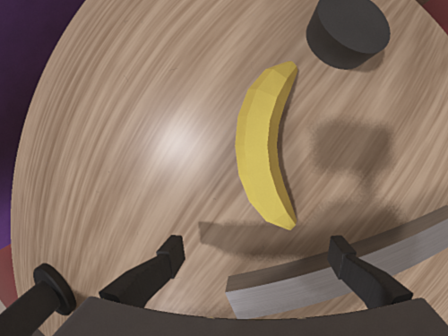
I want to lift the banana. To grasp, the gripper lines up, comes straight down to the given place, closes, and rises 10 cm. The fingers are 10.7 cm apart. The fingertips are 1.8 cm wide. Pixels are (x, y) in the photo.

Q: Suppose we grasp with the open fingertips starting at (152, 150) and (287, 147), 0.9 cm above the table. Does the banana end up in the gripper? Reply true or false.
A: true
